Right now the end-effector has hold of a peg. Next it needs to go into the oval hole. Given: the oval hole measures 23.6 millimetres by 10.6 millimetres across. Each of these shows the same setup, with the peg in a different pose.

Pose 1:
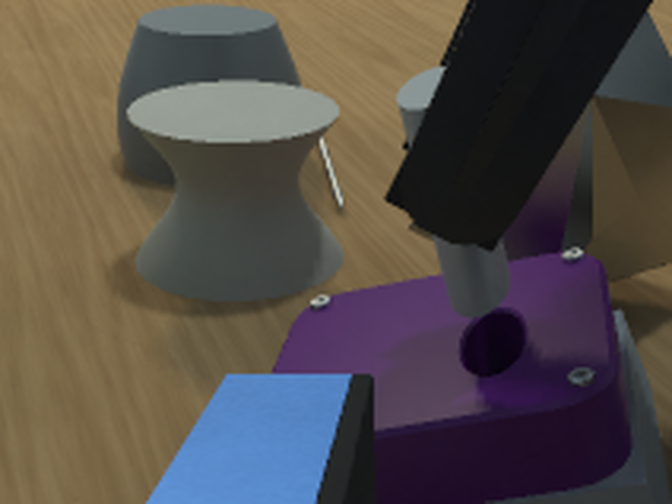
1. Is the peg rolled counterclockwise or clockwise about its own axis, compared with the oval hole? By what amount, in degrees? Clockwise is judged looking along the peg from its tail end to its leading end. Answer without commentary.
0.0°
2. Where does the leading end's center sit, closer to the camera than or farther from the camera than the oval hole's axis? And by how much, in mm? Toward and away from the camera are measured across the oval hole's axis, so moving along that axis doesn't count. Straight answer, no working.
0.0 mm
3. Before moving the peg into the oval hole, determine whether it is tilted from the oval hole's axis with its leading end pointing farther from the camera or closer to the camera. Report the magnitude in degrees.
0.0°
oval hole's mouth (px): (493, 339)
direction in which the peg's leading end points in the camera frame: [0.23, 0.88, 0.41]

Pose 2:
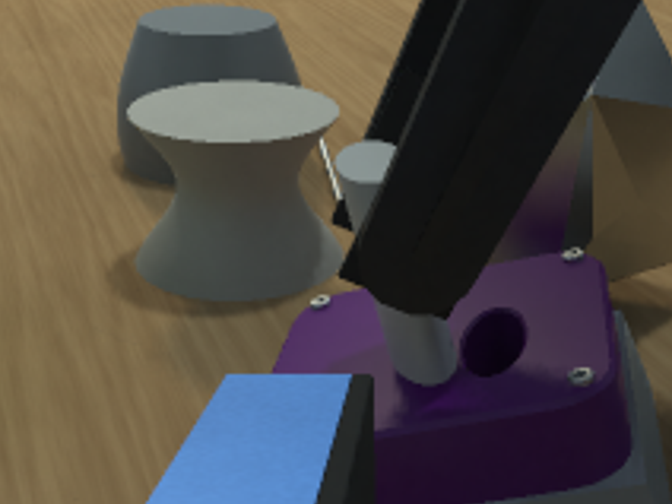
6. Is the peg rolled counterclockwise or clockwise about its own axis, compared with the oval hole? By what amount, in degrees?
20.0° counterclockwise
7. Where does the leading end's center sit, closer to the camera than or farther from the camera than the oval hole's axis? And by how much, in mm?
2.7 mm closer
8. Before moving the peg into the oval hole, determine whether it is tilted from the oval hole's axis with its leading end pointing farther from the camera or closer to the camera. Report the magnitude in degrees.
0.1° farther
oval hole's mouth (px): (493, 339)
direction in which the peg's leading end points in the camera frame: [0.22, 0.89, 0.41]

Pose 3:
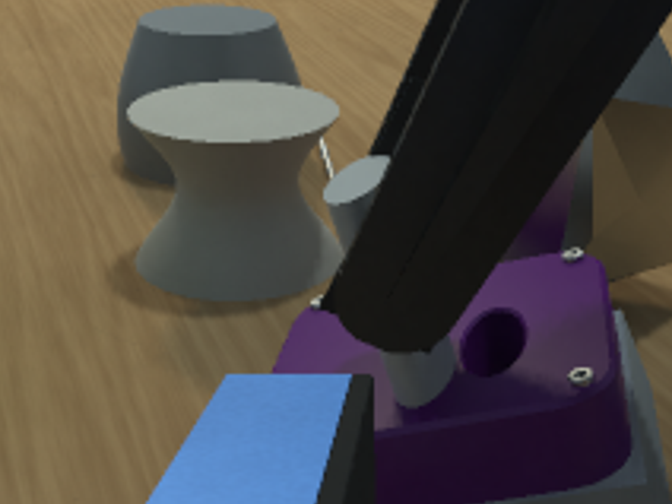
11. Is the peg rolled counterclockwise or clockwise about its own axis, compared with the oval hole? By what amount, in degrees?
0.0°
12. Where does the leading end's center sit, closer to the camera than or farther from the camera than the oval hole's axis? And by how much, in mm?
6.5 mm closer
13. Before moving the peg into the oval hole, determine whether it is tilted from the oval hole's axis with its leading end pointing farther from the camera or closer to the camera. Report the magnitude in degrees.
3.1° closer
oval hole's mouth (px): (493, 339)
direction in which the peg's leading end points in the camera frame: [0.29, 0.89, 0.36]

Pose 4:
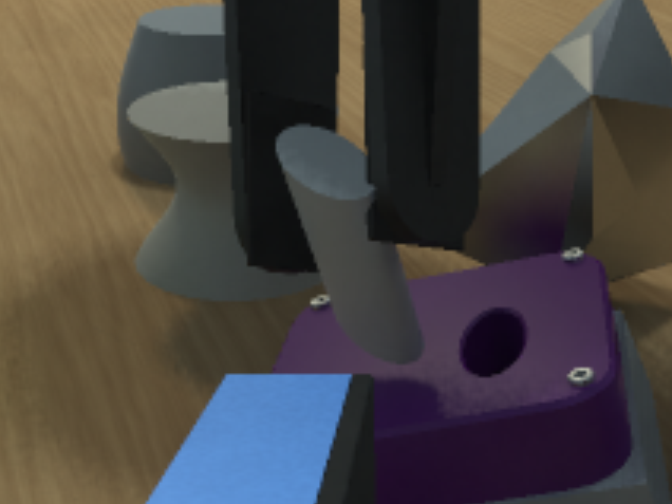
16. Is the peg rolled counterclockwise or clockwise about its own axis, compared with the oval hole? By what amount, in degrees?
36.2° counterclockwise
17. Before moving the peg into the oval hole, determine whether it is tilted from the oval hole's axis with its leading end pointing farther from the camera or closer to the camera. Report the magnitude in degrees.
19.3° farther
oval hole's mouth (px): (493, 339)
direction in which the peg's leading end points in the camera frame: [0.18, 0.71, 0.69]

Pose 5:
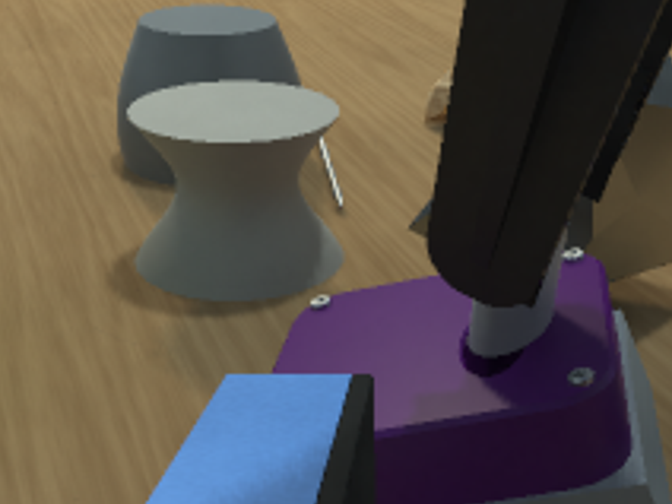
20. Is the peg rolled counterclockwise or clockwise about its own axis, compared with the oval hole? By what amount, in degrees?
26.9° clockwise
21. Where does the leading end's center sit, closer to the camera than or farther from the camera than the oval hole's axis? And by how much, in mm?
0.8 mm closer
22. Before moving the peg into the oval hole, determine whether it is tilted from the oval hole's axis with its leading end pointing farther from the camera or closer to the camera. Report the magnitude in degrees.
6.0° farther
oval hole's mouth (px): (493, 339)
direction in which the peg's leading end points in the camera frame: [-0.11, 0.87, 0.48]

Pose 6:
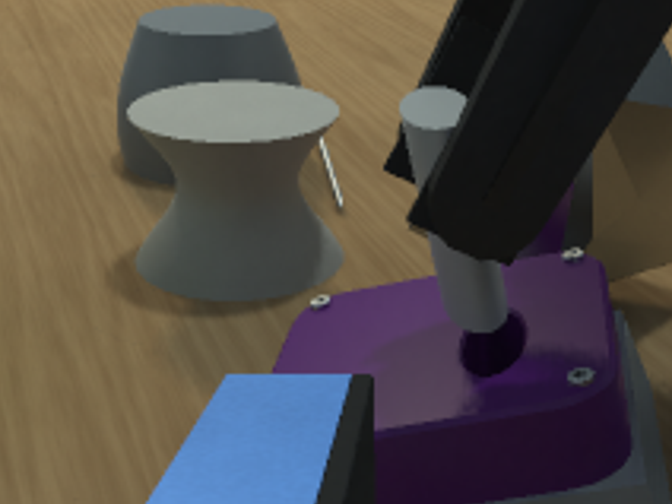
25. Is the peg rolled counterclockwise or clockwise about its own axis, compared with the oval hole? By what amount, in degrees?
15.1° counterclockwise
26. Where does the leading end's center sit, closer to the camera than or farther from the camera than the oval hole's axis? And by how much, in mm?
1.1 mm farther
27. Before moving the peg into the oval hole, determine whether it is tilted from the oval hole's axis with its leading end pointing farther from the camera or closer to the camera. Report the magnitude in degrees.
2.1° farther
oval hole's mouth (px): (493, 339)
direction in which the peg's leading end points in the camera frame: [0.19, 0.88, 0.44]
